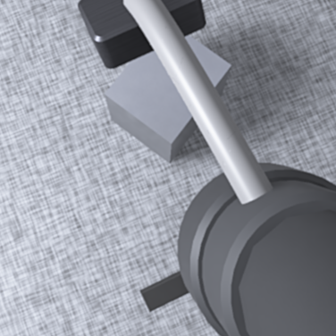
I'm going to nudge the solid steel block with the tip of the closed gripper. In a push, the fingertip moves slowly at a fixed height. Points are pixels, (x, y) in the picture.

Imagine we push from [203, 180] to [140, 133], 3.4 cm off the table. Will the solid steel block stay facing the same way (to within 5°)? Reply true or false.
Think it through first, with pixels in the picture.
In the picture, it goes mostly left.
The center of mass is at [167, 94].
The push's line passes below the center of mass.
Pushing left, below the center of mass, turns it clockwise.
Answer: false
